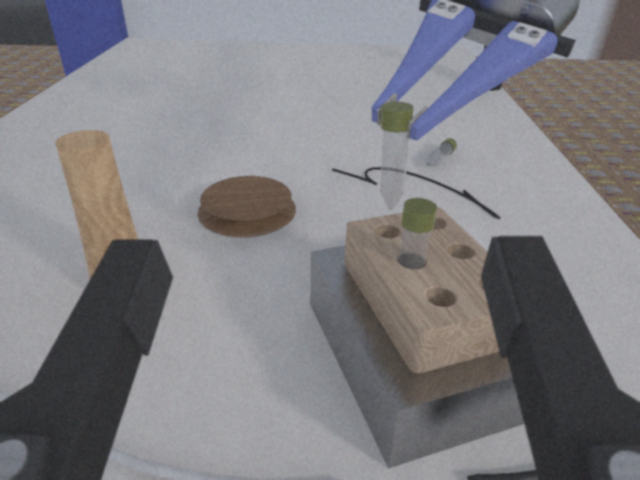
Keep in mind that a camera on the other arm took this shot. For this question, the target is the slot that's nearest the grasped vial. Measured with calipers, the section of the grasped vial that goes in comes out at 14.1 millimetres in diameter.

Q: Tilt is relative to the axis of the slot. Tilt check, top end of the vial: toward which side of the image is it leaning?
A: Left
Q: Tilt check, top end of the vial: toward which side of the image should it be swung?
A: Right
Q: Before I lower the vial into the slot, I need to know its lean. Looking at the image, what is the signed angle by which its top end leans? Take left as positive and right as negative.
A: 3°
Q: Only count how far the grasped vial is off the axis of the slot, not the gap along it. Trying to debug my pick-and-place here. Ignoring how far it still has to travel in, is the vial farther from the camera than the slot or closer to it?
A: Farther
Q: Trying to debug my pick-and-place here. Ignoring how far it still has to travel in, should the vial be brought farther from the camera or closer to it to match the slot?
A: Closer
